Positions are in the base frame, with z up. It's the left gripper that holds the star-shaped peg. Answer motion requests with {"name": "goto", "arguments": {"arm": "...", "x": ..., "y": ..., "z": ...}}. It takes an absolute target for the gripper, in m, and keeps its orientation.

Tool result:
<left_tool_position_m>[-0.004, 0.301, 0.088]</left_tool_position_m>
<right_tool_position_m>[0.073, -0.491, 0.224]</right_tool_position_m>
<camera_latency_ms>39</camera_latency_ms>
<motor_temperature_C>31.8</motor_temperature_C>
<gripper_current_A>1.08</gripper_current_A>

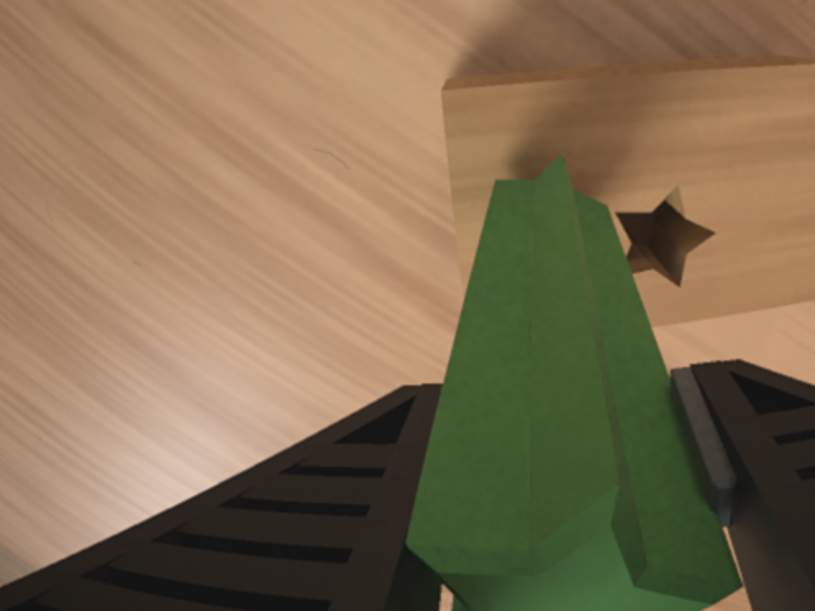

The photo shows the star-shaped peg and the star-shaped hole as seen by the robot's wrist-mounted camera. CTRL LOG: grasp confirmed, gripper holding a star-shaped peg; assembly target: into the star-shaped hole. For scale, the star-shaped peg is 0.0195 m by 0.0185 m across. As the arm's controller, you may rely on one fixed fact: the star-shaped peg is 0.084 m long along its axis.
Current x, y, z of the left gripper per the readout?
[-0.004, 0.301, 0.088]
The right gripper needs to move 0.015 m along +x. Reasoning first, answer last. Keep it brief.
Now at [0.073, -0.491, 0.224]
Move by [0.015, 0.000, 0.000]
x: 0.073 + 0.015 = 0.088
y: -0.491 + 0.000 = -0.491
z: 0.224 + 0.000 = 0.224
Answer: {"name": "goto", "arguments": {"arm": "right", "x": 0.088, "y": -0.491, "z": 0.224}}
